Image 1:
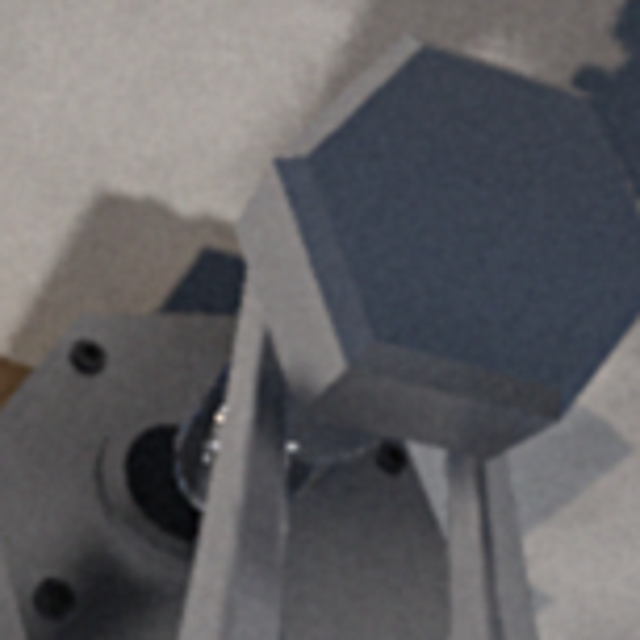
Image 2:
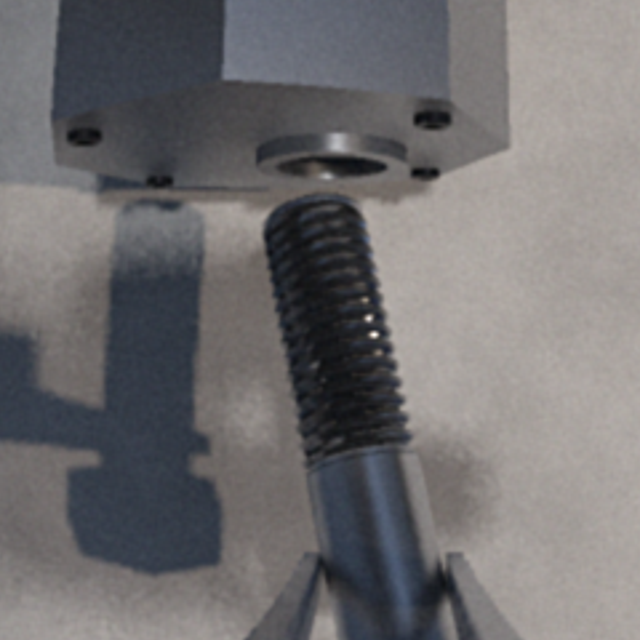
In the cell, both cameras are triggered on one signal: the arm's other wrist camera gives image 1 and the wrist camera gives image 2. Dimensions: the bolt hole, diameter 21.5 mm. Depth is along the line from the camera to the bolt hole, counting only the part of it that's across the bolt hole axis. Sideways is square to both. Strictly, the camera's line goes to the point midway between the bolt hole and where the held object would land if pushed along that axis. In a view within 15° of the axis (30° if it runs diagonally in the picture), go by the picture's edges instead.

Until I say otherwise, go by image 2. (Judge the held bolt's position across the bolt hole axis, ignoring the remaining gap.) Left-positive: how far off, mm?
3.6 mm
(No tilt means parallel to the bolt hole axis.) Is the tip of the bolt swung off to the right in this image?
No.
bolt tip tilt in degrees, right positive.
-10
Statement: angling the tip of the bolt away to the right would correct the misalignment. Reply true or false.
true
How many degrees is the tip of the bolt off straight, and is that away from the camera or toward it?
22°, away from the camera
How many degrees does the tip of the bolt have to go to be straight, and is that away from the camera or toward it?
22°, toward the camera
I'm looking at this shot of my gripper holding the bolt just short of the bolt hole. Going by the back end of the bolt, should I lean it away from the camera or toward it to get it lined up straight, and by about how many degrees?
Away from the camera, 22°
